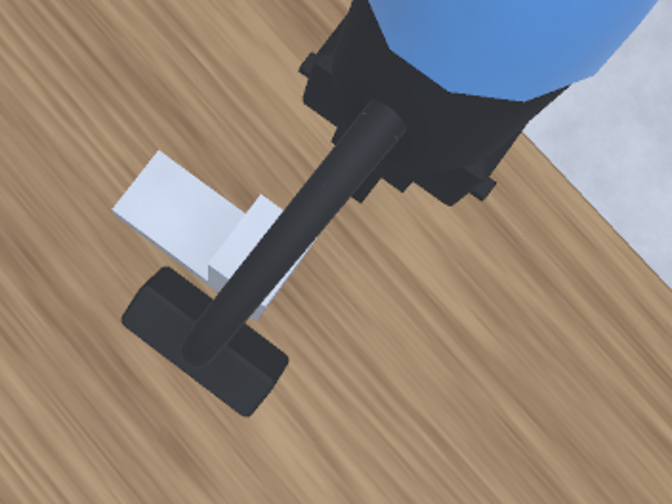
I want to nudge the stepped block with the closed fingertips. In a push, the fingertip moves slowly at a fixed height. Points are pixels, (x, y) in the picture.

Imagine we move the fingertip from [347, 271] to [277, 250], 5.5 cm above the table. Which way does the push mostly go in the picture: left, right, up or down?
left

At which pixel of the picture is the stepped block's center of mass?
[234, 248]

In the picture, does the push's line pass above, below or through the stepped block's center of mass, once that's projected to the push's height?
Through it

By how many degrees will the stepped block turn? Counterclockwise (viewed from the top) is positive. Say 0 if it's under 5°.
0
